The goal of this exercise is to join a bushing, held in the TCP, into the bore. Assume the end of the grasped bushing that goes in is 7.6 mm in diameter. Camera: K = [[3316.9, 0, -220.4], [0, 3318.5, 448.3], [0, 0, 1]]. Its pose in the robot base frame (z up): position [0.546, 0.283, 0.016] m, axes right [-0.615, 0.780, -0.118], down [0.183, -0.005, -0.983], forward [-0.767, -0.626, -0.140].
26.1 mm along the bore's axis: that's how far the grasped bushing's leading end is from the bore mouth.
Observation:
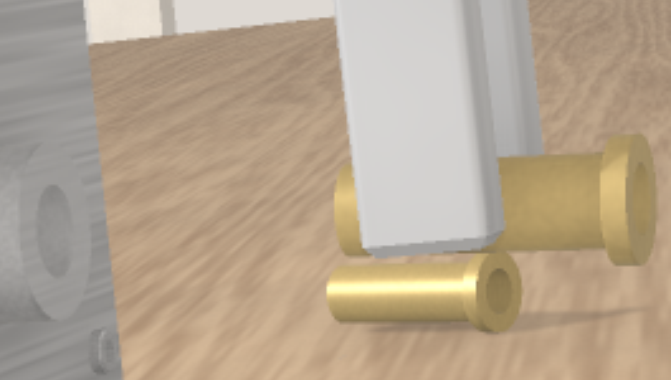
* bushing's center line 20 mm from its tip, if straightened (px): (592,192)
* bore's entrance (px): (55,231)
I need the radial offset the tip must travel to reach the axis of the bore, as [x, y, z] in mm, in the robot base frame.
[0.0, 0.0, 0.1]
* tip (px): (349,210)
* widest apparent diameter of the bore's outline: 94 px
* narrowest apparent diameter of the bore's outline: 37 px
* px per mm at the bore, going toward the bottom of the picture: 11.7
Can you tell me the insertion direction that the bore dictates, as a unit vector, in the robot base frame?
[0.18, -0.98, 0.00]
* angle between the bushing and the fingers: 93.4 deg
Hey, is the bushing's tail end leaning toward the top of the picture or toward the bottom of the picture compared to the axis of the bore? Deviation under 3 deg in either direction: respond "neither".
neither
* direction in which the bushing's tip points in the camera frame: [-0.88, 0.00, 0.47]
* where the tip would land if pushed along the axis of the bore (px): (55,232)
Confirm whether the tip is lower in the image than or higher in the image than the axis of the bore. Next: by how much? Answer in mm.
lower, 0.1 mm
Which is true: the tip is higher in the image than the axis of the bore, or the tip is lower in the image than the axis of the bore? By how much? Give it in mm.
lower, 0.1 mm
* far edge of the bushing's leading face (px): (363,209)
